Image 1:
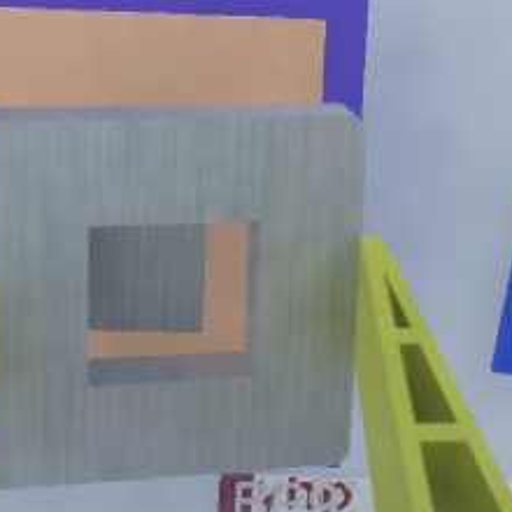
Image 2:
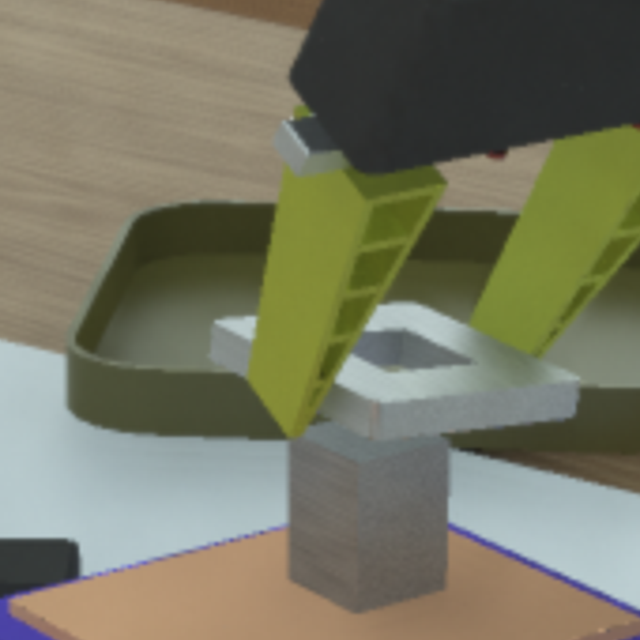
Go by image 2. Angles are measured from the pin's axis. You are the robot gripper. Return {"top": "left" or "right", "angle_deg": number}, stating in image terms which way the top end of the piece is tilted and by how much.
{"top": "right", "angle_deg": 7}

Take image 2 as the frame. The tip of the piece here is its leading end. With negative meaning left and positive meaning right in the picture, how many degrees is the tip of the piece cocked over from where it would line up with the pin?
-7°

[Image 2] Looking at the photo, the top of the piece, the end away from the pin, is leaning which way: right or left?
right

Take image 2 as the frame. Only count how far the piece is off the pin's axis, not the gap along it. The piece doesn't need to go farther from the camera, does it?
No, it doesn't.

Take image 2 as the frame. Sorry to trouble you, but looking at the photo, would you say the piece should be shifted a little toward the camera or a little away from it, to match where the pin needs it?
toward

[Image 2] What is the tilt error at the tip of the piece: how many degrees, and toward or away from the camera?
2° toward the camera

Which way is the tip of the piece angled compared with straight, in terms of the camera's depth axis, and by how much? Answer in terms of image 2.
Toward the camera, 2°

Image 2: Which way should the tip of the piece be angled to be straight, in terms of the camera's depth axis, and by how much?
Away from the camera, 2°

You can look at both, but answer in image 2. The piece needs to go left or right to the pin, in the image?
Left
